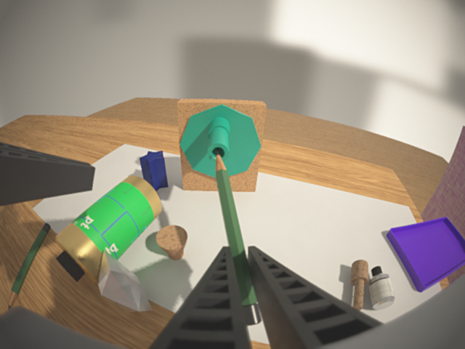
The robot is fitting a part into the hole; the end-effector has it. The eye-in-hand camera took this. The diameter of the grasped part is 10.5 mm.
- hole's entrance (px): (218, 153)
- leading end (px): (217, 151)
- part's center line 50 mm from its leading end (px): (227, 206)
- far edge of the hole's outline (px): (217, 158)
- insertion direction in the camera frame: [-0.04, -0.54, 0.84]
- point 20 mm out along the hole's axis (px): (217, 165)
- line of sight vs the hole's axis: 27°
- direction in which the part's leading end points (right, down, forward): [-0.19, -0.81, 0.55]
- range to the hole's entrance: 16.9 cm
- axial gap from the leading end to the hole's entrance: 0.3 cm
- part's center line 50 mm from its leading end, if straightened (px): (214, 187)
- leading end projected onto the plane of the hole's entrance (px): (217, 149)

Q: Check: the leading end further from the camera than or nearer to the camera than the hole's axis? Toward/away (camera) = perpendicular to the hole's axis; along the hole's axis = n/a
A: nearer

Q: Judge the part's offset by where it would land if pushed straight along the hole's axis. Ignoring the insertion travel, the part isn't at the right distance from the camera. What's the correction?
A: Move it farther from the camera.

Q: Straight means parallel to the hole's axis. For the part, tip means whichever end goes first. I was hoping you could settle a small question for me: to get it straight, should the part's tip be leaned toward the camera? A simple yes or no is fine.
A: No

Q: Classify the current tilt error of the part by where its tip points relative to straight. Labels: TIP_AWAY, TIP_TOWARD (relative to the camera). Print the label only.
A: TIP_TOWARD

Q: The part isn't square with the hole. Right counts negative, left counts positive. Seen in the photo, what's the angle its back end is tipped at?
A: -11°

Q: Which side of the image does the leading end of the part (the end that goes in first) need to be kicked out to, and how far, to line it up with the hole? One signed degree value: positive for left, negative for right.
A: -11°
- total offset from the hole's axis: 0.3 cm
